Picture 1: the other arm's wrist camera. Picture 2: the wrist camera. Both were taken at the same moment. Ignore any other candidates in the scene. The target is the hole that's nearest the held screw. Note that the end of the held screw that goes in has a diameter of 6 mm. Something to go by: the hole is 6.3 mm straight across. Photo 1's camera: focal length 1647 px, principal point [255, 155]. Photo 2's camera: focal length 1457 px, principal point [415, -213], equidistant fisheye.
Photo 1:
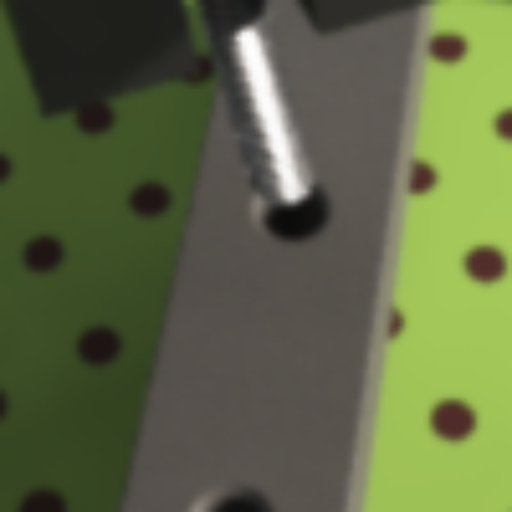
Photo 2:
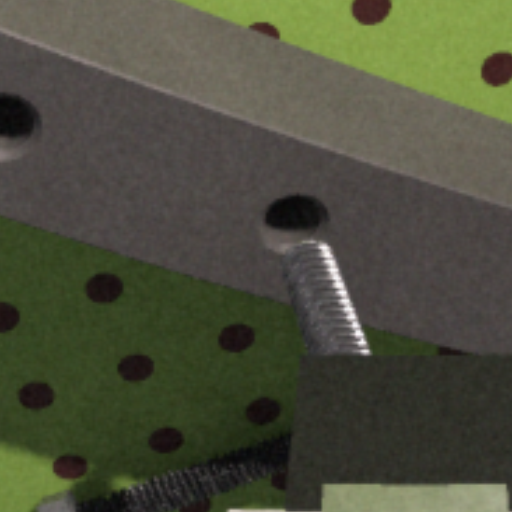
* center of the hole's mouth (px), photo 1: [290, 209]
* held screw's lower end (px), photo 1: [282, 180]
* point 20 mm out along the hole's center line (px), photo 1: [284, 88]
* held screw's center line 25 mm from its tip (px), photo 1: [238, 27]
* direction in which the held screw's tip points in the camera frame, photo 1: [0.16, 0.53, 0.83]
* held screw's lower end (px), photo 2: [306, 259]
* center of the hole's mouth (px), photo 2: [293, 224]
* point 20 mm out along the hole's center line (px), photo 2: [336, 333]
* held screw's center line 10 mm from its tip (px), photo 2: [328, 323]
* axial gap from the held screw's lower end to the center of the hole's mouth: 6 mm
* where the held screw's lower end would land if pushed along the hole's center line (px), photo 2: [295, 229]
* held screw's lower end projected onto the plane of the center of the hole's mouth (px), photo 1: [284, 212]

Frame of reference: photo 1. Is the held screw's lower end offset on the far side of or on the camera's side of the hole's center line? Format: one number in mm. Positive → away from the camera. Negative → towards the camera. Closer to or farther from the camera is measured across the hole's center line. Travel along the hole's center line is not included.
0

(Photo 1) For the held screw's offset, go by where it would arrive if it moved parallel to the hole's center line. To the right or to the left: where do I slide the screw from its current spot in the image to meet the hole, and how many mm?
To the right, 1 mm

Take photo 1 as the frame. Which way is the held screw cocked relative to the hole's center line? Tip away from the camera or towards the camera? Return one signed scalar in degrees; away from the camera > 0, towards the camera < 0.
2

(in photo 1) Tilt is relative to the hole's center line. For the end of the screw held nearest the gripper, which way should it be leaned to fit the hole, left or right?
right

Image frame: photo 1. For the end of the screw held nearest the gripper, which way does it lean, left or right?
left
